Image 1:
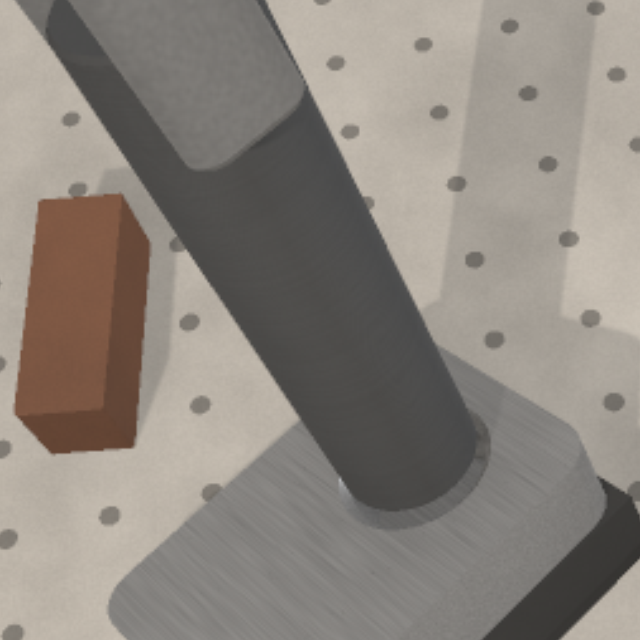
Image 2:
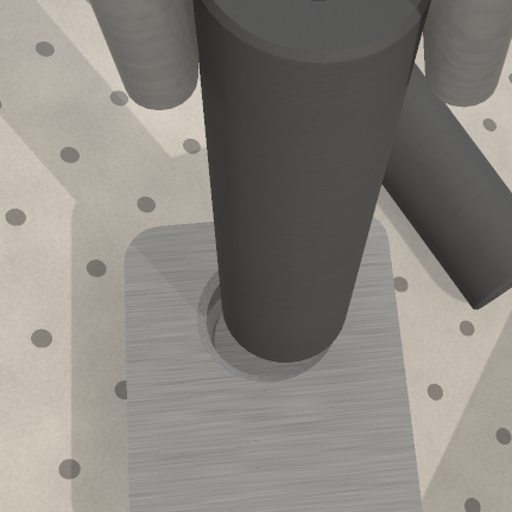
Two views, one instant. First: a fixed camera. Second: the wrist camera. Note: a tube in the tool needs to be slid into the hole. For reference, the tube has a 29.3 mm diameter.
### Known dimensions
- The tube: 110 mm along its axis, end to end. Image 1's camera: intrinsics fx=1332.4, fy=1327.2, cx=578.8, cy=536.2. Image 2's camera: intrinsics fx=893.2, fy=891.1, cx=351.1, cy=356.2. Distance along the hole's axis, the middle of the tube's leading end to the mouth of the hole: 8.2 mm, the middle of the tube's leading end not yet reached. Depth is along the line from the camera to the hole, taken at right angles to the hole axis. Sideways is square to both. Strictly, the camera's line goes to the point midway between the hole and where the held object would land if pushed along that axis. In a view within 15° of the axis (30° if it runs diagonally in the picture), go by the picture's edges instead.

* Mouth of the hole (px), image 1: x=413, y=463
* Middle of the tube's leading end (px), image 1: x=408, y=451
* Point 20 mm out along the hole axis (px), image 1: x=376, y=402
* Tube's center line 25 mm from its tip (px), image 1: x=364, y=375
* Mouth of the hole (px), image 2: x=268, y=314
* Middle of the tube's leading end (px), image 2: x=284, y=303
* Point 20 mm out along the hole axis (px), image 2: x=261, y=281
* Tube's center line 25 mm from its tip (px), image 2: x=288, y=258
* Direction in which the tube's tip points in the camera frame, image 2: [-0.10, 0.32, 0.94]
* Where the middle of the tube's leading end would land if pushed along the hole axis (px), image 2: x=286, y=316
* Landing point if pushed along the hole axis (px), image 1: x=423, y=475
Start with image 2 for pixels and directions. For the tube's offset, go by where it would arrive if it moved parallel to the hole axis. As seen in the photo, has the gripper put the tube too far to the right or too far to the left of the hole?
It has put it too far to the right.
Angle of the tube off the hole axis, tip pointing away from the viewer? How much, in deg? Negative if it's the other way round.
1.0
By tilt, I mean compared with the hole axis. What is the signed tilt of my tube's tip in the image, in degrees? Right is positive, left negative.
-5.0°
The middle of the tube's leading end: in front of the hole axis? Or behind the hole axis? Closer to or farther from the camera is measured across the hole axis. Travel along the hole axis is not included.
In front
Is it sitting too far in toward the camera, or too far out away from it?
Too far in toward the camera
